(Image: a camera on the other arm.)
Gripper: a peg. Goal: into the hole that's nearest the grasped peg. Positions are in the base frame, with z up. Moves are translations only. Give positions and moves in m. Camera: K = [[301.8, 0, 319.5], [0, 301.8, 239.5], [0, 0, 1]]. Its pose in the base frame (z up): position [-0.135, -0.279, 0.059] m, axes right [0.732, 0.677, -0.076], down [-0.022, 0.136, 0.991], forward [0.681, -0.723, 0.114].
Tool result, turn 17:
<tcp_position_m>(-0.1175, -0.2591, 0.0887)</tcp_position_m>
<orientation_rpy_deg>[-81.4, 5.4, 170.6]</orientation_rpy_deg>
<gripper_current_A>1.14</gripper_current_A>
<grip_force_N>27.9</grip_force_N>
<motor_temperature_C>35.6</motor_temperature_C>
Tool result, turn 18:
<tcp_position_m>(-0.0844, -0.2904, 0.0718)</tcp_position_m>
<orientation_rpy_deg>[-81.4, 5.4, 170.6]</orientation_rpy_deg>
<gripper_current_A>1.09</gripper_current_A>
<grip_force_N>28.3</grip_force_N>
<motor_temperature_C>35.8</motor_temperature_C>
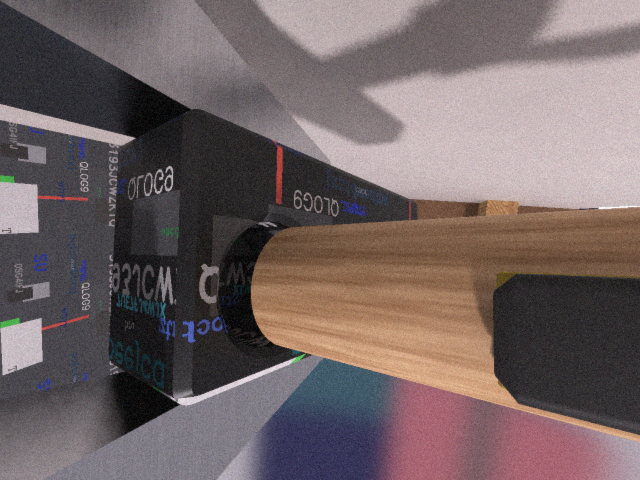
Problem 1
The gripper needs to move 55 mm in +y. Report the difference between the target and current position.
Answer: (0.0000, 0.0550, 0.0000)
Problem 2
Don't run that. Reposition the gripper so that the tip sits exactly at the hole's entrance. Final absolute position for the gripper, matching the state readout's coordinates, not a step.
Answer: (-0.0851, -0.2944, 0.0724)
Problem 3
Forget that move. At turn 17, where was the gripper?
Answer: (-0.1175, -0.2591, 0.0887)
